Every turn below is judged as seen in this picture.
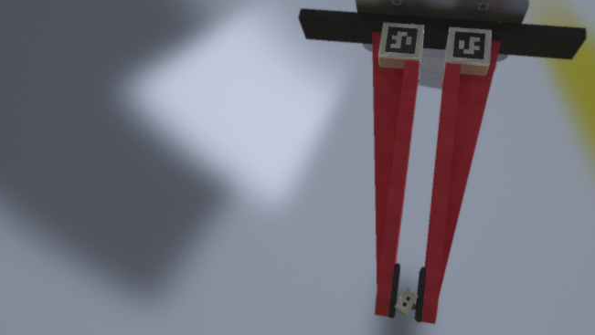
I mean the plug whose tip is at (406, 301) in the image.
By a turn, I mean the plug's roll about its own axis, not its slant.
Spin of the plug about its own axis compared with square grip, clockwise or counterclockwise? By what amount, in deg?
26° clockwise
